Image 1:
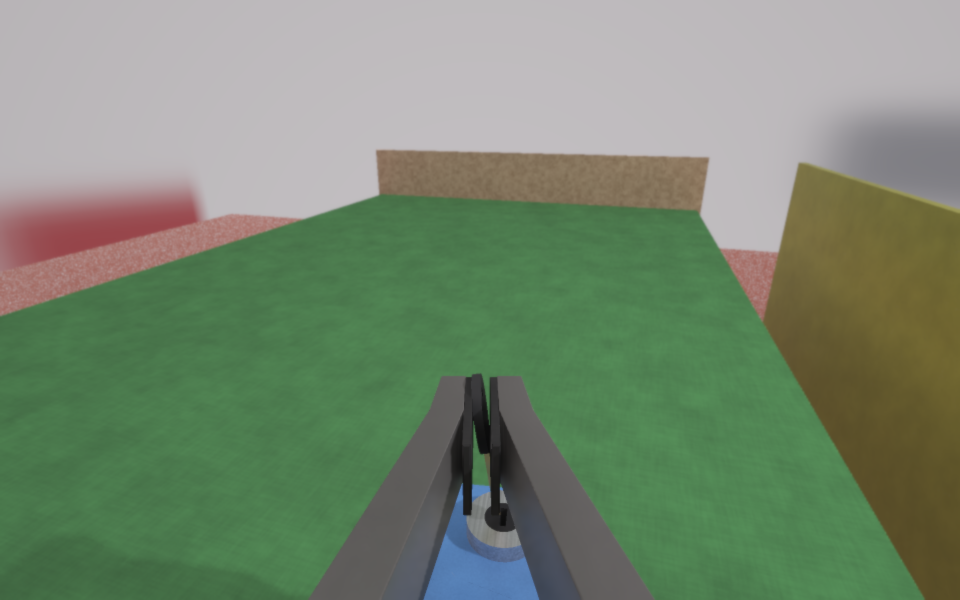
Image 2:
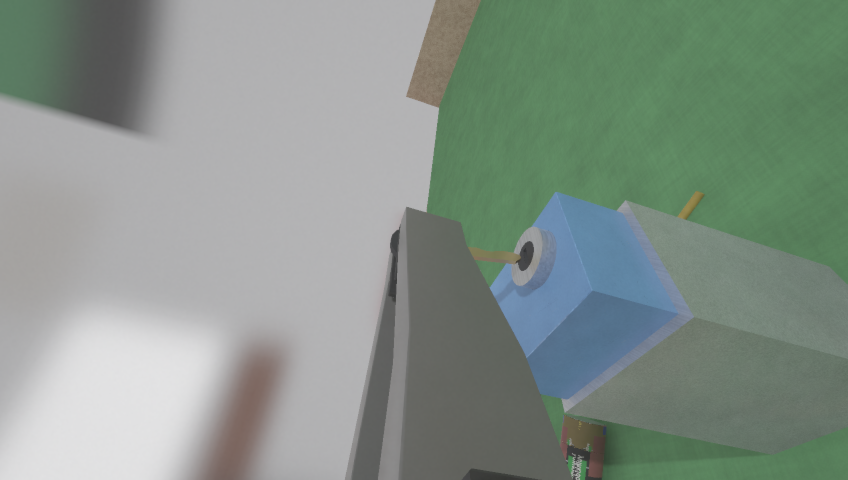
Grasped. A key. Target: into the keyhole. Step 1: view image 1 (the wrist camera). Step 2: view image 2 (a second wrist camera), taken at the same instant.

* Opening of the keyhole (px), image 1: (503, 517)
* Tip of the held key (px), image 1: (497, 512)
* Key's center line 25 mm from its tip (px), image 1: (488, 459)
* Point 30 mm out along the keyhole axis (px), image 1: (504, 448)
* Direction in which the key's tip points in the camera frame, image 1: [0.13, 0.90, 0.40]
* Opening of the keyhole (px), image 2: (525, 256)
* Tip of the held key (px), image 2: (519, 258)
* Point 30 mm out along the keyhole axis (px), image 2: (461, 238)
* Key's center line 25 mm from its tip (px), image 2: (464, 251)
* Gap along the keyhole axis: 1.9 mm
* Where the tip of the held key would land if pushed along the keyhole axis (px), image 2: (523, 259)
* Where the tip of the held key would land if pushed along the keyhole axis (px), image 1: (497, 516)
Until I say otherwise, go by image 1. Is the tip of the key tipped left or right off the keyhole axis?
Right
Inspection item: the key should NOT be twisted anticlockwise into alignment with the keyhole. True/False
True
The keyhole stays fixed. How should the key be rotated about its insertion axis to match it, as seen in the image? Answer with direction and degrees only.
clockwise 8 degrees
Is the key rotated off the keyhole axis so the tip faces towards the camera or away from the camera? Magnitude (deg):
Away, 4 deg
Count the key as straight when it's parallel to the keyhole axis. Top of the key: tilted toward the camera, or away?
Toward
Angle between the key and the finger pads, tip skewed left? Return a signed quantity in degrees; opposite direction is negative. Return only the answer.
-8
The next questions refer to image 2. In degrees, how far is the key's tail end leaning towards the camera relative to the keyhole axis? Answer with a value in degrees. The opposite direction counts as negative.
-1
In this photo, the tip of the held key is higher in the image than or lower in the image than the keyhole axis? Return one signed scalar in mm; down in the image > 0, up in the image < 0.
1.6
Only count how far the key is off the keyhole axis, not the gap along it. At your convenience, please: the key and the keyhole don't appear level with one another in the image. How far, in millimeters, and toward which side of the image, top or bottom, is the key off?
Toward the bottom, 1.6 mm
